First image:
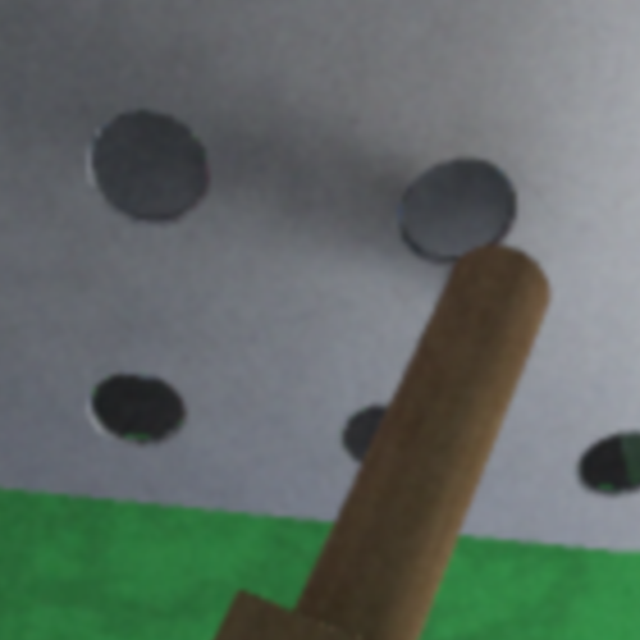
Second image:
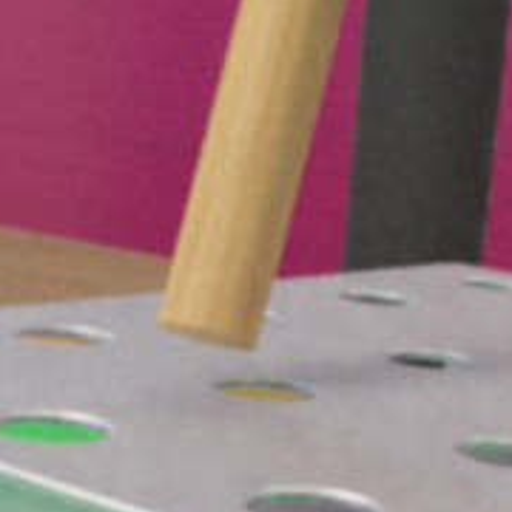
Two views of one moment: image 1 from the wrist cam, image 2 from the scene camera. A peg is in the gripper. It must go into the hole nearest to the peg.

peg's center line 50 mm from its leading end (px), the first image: (379, 569)
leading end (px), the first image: (498, 291)
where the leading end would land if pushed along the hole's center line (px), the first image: (493, 258)
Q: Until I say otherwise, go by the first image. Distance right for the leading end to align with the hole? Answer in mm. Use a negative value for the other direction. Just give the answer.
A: -3.9
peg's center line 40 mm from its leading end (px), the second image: (278, 62)
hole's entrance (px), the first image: (457, 214)
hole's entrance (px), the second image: (265, 388)
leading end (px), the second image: (206, 336)
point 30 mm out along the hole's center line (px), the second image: (284, 172)
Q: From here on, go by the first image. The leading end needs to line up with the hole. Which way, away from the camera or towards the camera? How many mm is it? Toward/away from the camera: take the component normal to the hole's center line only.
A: towards, 7.9 mm
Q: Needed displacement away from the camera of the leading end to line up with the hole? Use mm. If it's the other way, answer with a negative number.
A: -7.9
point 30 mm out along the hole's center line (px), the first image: (478, 371)
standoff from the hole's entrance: 6.9 mm
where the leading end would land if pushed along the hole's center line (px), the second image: (202, 385)
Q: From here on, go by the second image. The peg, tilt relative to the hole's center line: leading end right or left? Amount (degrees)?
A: left, 10 deg
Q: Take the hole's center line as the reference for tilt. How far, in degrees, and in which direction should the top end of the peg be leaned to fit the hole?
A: 10° to the left
